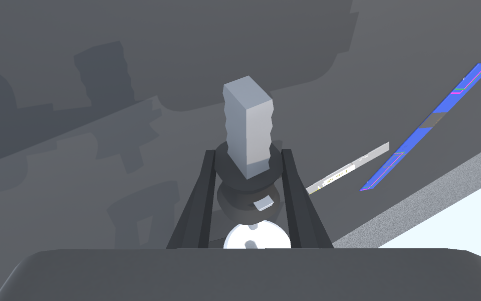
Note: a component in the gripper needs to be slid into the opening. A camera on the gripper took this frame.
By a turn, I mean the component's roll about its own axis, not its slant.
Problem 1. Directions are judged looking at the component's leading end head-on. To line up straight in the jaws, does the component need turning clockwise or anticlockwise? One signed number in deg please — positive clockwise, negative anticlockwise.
-30
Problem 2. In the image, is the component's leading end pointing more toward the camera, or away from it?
away
